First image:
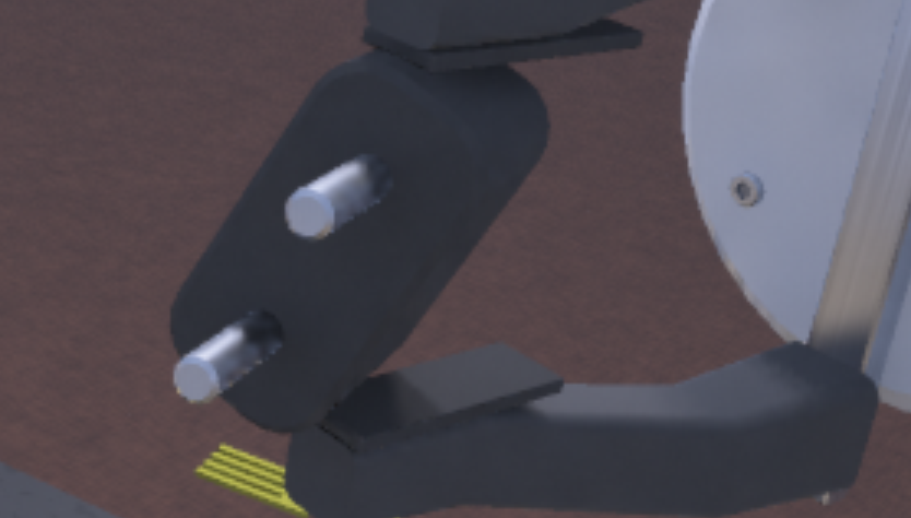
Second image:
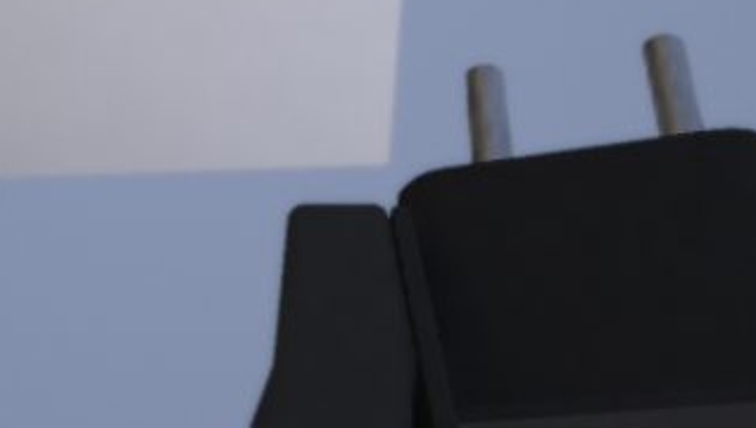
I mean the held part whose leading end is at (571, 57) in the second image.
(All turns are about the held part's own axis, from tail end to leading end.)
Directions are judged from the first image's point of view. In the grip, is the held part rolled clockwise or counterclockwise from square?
Clockwise

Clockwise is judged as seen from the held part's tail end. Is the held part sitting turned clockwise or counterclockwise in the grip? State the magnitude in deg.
Counterclockwise, 22.6°

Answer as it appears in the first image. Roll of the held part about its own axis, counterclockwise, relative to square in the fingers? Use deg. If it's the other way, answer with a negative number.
-22.6

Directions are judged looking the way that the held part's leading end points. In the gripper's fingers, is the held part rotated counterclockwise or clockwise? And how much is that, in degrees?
Counterclockwise, 22.6°
